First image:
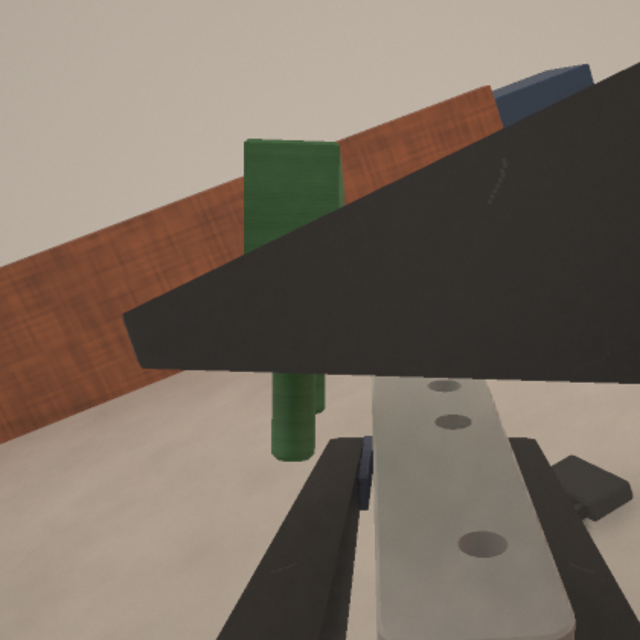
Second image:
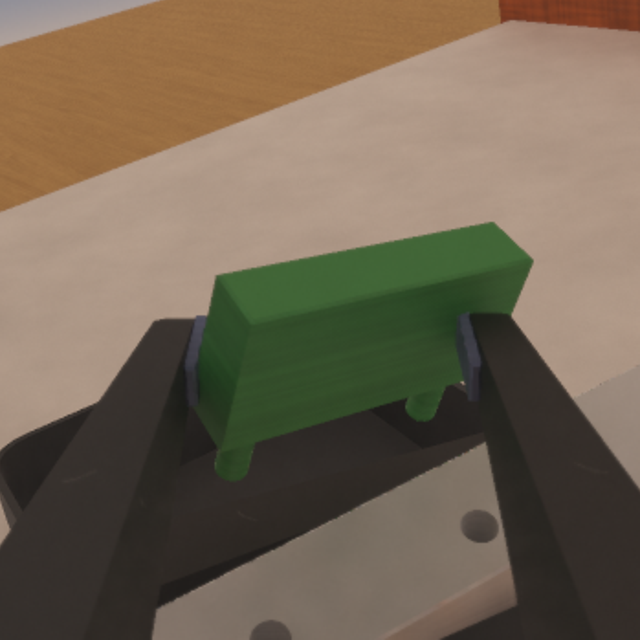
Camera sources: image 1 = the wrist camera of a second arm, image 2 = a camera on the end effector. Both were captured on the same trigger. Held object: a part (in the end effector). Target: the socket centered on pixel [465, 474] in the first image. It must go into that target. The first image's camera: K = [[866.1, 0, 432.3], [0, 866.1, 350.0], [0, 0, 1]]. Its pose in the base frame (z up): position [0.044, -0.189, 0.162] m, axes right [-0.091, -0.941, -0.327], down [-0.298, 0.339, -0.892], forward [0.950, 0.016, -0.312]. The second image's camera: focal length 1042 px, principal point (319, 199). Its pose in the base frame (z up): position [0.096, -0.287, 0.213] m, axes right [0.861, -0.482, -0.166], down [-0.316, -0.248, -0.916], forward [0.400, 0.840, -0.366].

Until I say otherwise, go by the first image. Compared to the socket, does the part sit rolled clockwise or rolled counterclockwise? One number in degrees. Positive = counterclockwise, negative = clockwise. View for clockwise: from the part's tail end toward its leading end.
+1
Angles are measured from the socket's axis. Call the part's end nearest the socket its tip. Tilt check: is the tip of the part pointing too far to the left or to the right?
left
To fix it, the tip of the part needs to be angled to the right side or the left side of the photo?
It needs to be angled to the right side.
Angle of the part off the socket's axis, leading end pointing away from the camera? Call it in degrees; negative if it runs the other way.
-14
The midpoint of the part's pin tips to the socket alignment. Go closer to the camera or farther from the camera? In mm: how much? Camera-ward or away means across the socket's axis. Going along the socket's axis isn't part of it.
4.1 mm closer
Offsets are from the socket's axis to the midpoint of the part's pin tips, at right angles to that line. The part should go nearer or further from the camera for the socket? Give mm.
Nearer, 4.1 mm.
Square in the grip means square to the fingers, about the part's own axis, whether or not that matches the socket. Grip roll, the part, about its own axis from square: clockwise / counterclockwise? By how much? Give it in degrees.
31° counterclockwise
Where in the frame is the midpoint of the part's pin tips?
(302, 432)
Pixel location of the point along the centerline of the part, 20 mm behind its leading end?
(303, 275)
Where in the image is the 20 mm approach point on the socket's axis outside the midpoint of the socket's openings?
(467, 322)
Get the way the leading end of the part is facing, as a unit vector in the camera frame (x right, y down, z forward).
[-0.02, 1.00, 0.08]
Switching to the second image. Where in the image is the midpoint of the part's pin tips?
(330, 440)
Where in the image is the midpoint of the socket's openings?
(379, 580)
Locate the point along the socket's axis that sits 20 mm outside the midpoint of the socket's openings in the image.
(382, 490)
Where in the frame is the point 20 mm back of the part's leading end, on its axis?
(362, 340)
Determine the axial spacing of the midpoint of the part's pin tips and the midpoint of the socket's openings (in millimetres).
4.6
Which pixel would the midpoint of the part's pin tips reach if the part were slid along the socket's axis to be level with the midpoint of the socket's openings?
(330, 459)
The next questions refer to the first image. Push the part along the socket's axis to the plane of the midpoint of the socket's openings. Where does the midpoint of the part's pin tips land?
(304, 465)
